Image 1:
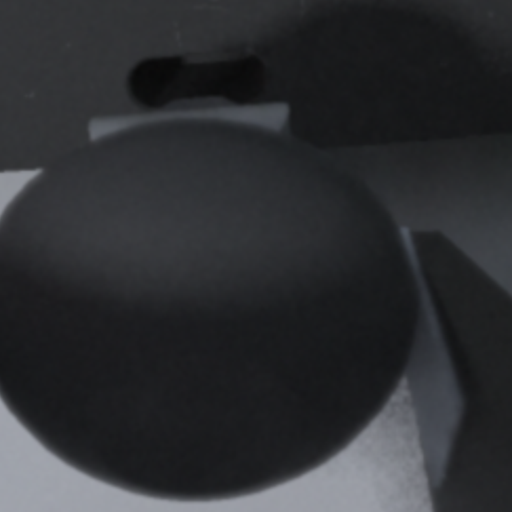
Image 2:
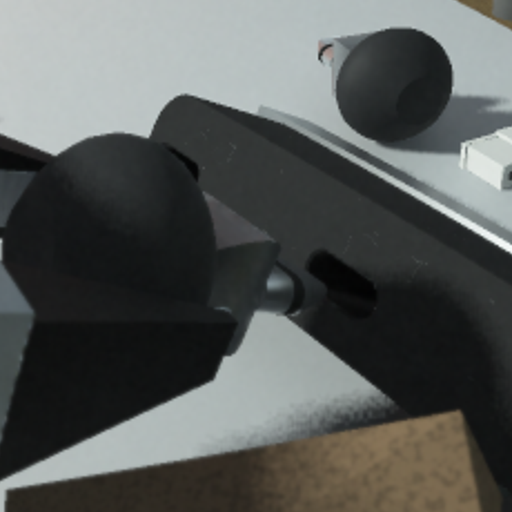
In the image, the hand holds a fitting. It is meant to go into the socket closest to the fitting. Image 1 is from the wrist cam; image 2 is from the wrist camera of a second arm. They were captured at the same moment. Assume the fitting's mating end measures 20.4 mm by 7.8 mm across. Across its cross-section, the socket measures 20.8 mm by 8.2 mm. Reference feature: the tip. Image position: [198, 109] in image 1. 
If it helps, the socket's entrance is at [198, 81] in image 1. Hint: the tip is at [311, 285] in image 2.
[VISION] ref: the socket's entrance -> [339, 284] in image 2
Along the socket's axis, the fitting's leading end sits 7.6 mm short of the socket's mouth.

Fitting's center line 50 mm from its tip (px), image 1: [195, 330]
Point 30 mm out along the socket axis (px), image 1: [197, 178]
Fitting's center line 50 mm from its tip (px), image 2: [99, 256]
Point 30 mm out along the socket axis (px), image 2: [229, 268]
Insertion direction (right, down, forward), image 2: [0.61, 0.02, 0.79]
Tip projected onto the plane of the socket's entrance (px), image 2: [337, 288]
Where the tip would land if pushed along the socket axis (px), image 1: [198, 88]
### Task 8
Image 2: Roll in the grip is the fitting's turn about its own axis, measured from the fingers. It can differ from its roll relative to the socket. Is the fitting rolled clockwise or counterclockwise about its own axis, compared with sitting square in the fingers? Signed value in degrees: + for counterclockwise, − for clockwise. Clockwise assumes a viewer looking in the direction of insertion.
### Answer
+5.3
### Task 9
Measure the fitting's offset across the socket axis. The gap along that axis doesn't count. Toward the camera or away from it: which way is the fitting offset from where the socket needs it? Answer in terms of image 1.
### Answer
Away
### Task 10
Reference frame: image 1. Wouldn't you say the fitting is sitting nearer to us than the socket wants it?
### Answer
No
